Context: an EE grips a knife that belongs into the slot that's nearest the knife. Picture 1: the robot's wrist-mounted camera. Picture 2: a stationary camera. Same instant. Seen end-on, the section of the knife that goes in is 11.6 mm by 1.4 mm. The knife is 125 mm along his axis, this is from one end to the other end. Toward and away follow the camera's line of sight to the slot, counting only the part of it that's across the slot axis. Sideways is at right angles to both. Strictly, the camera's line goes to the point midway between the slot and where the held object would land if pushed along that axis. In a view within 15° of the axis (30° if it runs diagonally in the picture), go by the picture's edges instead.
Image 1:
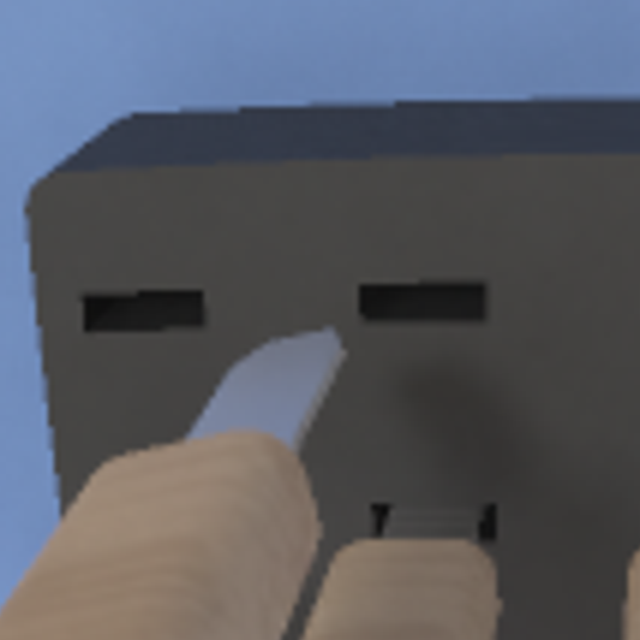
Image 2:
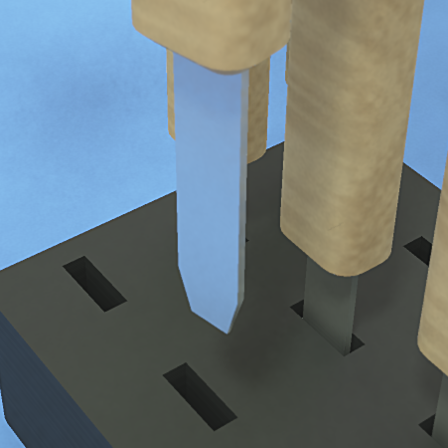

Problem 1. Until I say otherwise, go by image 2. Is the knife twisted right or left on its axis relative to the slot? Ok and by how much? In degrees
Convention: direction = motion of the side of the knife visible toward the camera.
Right, 11.4°
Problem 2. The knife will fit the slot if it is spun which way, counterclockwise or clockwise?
clockwise
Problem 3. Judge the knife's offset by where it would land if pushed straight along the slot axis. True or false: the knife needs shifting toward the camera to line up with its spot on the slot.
False
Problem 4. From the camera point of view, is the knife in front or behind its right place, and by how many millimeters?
In front, 10.3 mm
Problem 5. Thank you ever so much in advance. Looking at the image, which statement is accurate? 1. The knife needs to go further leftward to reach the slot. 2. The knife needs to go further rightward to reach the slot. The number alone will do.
1
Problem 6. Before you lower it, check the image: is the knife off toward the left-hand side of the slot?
No
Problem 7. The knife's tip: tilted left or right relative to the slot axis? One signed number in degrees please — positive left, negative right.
-0.4
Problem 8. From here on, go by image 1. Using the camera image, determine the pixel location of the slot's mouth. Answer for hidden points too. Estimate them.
(423,303)
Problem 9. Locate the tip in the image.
(300,338)
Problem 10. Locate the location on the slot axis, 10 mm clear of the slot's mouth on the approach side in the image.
(413,327)
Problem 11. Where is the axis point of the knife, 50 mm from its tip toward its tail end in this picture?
(203,513)
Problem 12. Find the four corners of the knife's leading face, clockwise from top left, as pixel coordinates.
(267,342), (332,327), (334,334), (269,348)
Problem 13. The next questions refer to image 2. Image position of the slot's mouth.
(199,395)
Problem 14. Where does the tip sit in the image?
(210,321)
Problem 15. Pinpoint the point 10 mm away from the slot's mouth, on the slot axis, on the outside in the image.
(199,355)
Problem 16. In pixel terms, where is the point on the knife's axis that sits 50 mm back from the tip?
(210,33)
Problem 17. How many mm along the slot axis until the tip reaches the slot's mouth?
28.7 mm
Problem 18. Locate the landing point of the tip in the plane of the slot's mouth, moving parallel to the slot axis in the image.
(209,444)
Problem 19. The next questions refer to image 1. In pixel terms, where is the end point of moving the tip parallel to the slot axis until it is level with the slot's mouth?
(342,267)
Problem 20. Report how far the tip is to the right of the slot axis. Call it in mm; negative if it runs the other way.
-10.5
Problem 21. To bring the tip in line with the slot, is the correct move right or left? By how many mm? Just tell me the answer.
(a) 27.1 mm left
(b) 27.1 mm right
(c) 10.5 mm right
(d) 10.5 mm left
c
